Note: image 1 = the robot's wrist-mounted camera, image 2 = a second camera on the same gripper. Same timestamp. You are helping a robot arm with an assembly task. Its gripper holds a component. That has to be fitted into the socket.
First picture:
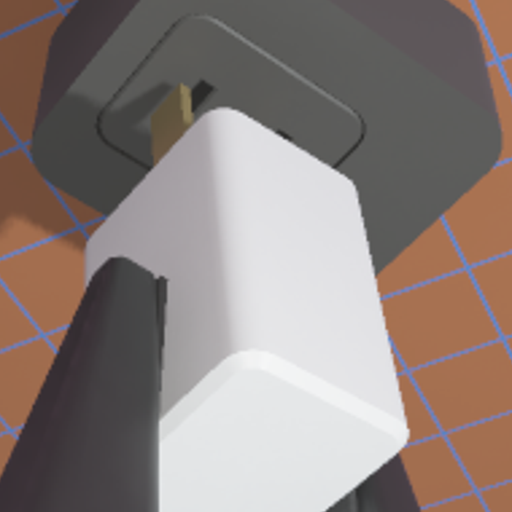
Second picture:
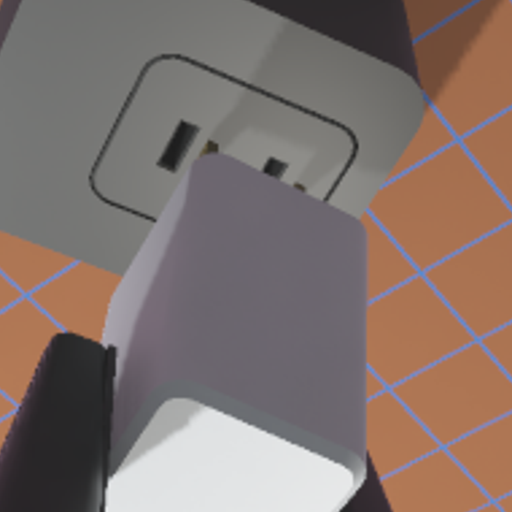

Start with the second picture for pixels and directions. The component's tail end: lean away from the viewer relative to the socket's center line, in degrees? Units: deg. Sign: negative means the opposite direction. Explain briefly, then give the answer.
If it were straight, the component would be seen about 34° from end-on
It's seen about 33° from end-on
Its tail end leans 34 - 33 = 1° toward the viewer, so its tip points away from the viewer
So: -1
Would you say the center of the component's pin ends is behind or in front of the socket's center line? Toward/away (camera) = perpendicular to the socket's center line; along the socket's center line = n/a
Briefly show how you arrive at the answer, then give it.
The second picture: tip at (246, 179), socket at (222, 164)
The first picture: tip at (209, 124), socket at (230, 129)
Let g be the gap along the axis, d the offset away from the second picture's camera, and s the offset to the right in the second picture
s ≈ 3.0 mm
In the second picture it looks 1.9 mm out along the axis: 0.55 g + 0.83 d - 0.01 s = 1.9
In the first picture it looks -0.5 mm out along the axis: 0.56 g - 0.82 d - 0.13 s = -0.5
Solving: g = 1.6 mm, d = 1.2 mm
So: behind
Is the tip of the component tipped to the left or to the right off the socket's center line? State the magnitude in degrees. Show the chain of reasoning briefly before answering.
Tip at (246, 179)
50 mm back along its center line: (214, 445)
If it were straight, that would be at (255, 452)
The difference has a component of 40.3 px to the left
At about 9.61 px/mm, that's 40.3 / 9.61 = 4.2 mm
Its tail end leans asin(4.2 / 50) = 5° that way, so its tip points to the right
So: 5 degrees right
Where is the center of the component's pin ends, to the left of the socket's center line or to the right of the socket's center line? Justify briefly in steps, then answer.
Tip at (246, 179), socket at (222, 164)
Gap along the axis ≈ 1.6 mm
Pushed straight in, it lands at (246, 172)
Its miss has a component of 23.3 px to the right
Scale that way ≈ 7.68 px/mm
Offset = 23.3 / 7.68 = 3.0 mm
So: right
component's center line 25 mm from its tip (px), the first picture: (222, 249)
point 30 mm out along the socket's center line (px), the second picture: (224, 311)
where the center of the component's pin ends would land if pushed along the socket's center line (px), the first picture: (209, 117)
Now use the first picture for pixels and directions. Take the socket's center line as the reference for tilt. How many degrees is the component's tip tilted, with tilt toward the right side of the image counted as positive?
-5°
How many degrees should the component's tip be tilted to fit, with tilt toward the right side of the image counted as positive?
5°
